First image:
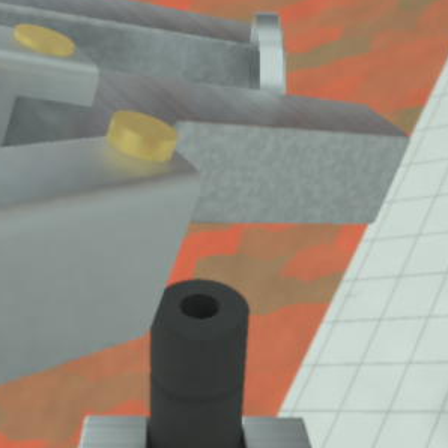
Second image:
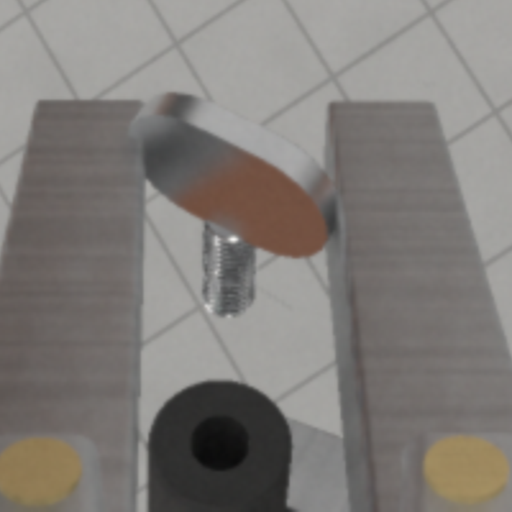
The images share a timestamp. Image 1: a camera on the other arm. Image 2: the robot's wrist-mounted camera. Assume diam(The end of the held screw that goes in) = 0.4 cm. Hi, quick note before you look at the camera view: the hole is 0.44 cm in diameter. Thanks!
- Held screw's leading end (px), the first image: (257, 213)
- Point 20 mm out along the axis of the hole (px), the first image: (206, 145)
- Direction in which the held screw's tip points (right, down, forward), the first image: [-0.04, 0.78, 0.62]
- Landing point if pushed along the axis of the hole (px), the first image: (251, 290)
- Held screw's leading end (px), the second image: (227, 295)
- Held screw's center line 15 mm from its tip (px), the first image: (265, 85)

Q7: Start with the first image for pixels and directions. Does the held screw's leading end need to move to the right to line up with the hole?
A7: No

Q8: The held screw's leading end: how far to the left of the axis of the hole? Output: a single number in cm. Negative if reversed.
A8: -0.6
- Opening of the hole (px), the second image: (220, 442)
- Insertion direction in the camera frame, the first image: [-0.04, 0.78, 0.62]
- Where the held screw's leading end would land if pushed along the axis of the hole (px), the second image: (224, 363)
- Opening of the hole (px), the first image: (200, 306)
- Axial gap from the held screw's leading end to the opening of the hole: 1.0 cm
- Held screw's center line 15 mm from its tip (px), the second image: (234, 180)

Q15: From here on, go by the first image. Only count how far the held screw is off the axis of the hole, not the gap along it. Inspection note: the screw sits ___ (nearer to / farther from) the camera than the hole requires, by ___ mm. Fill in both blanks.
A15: Farther from, 3 mm
